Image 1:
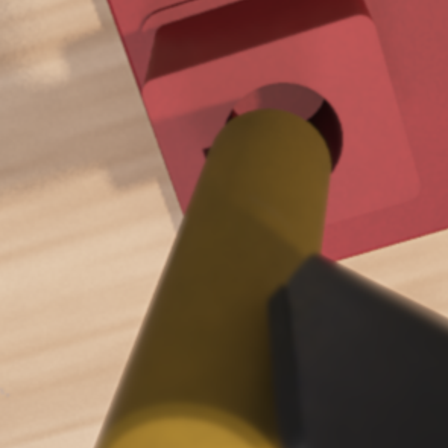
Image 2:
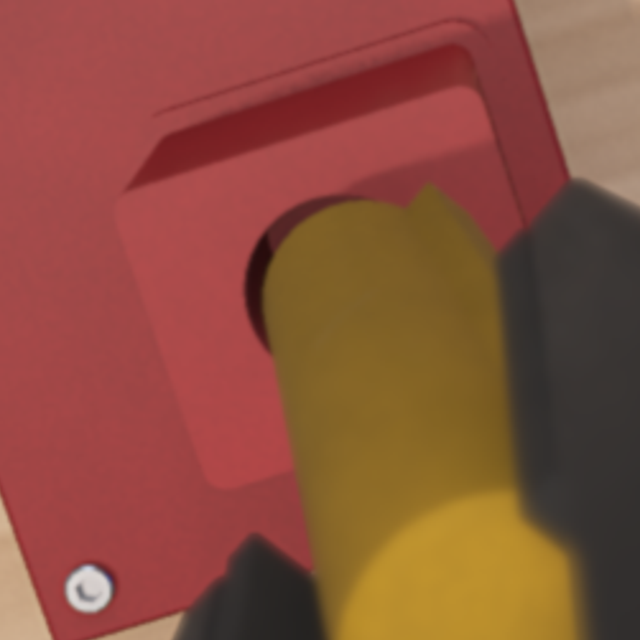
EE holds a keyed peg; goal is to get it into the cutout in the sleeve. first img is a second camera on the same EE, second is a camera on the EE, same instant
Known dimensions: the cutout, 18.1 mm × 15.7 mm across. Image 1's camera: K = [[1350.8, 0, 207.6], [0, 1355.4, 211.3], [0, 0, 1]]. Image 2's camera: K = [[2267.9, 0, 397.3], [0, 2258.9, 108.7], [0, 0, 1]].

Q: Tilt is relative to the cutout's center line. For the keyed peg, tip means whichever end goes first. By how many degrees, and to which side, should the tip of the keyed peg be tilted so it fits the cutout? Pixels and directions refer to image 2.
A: 6° to the right

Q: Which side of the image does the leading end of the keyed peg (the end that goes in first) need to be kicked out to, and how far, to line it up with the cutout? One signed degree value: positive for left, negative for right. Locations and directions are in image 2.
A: -6°

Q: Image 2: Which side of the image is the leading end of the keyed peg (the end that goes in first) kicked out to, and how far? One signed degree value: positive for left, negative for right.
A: 6°

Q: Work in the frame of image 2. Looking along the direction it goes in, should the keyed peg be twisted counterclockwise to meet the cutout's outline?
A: No.

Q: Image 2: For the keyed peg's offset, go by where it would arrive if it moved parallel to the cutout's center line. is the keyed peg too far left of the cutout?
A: no

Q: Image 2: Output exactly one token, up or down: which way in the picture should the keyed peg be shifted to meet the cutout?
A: down
